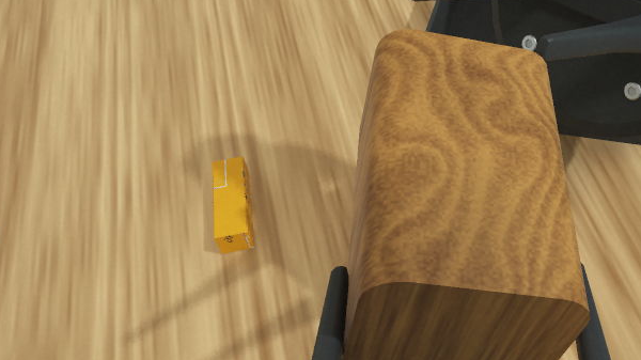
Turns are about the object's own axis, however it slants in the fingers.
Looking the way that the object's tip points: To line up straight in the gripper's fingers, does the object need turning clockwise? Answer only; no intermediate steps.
no
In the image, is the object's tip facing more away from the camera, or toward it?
away
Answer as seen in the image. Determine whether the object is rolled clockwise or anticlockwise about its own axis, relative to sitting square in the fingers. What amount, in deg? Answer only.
clockwise, 15 degrees
